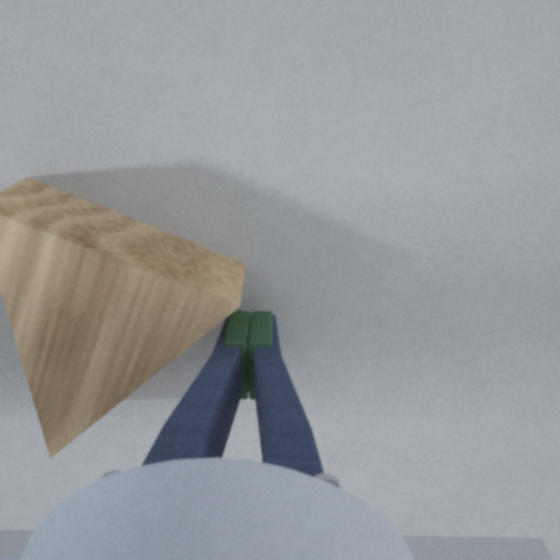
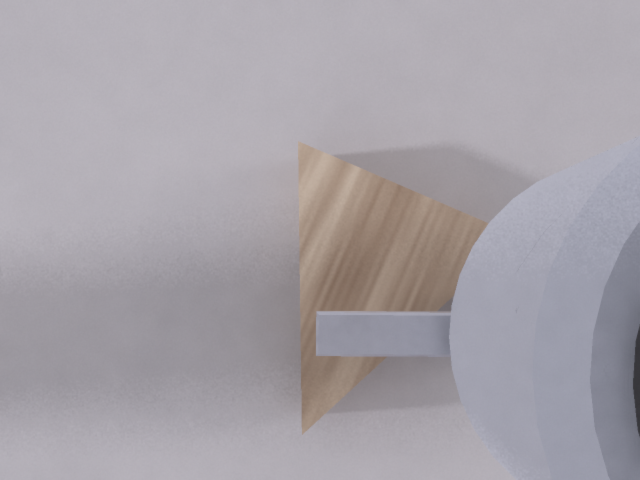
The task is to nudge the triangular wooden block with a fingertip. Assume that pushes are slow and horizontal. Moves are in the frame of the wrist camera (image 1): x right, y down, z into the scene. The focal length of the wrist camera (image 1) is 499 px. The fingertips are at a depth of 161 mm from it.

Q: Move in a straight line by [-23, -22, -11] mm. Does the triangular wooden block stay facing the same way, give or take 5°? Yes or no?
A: No
